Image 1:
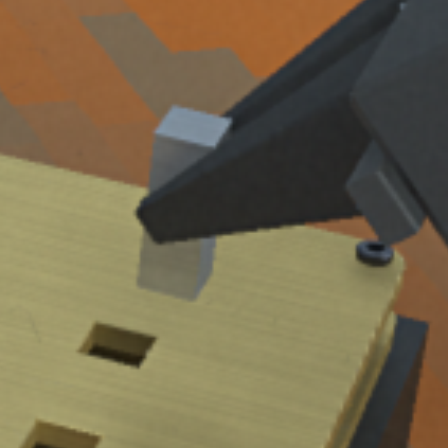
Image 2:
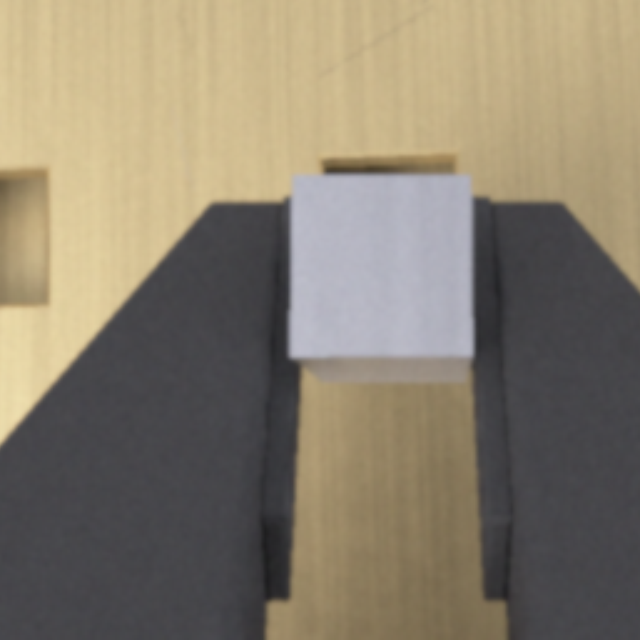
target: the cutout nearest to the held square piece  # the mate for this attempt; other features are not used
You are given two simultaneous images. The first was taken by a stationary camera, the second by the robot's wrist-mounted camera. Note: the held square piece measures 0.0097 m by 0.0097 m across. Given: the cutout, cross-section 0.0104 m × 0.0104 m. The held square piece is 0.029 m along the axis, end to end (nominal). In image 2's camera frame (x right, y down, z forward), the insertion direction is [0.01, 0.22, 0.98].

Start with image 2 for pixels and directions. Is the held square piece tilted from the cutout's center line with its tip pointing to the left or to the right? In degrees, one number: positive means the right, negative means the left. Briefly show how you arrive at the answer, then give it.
Tip at (393, 310)
20 mm back along its center line: (386, 281)
If it were straight, that would be at (392, 281)
The difference has a component of 6.3 px to the left
At about 17.2 px/mm, that's 6.3 / 17.2 = 0.4 mm
Its rear end leans asin(0.4 / 20) = 1° that way, so its tip points to the right
So: +1

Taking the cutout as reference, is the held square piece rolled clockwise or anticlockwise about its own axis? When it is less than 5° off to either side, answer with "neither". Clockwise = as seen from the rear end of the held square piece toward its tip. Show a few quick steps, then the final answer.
Across its tip, its midline runs from (323, 310) to (464, 310)
Matched to the cutout, that would run from (323, 313) to (464, 307)
So it's rolled about 2° clockwise
So: neither

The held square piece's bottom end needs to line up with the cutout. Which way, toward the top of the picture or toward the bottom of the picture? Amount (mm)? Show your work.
Tip at (393, 310), cutout at (390, 222)
Gap along the axis ≈ 14.5 mm
Pushed straight in, it lands at (394, 326)
Its miss has a component of 104.3 px toward the bottom of the picture
Scale that way ≈ 13.14 px/mm
Offset = 104.3 / 13.14 = 7.9 mm
So: 7.9 mm up

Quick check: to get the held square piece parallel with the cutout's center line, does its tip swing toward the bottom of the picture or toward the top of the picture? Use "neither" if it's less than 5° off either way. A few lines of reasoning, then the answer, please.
Tip at (393, 310)
20 mm back along its center line: (386, 281)
If it were straight, that would be at (392, 281)
The difference has a component of 0.0 px toward the top of the picture
At about 17.32 px/mm, that's 0.0 / 17.32 = 0.0 mm
Its rear end leans asin(0.0 / 20) = 0° that way
So: neither
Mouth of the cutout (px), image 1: (117, 343)
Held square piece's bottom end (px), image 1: (174, 280)
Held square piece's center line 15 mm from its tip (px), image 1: (184, 201)
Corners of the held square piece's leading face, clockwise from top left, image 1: (154, 258), (211, 273), (194, 302), (136, 287)
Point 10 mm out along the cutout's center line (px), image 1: (123, 292)
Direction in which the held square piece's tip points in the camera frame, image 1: [-0.02, 0.87, 0.50]
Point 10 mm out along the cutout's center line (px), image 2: (389, 204)
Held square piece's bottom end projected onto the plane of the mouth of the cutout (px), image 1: (164, 355)
